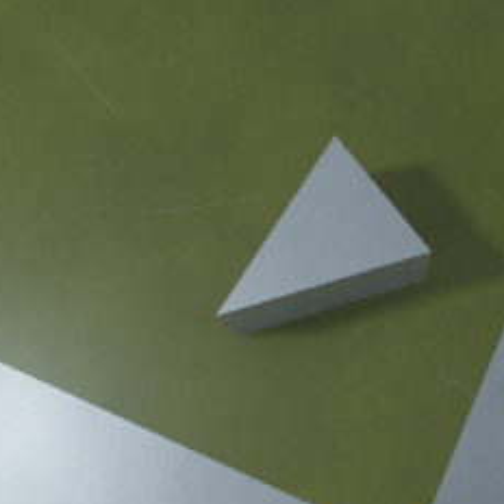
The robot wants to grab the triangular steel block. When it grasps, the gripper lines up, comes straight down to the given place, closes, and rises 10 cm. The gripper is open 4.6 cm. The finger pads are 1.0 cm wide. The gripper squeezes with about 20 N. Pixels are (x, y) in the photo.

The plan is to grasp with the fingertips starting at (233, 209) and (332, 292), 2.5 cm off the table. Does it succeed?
No
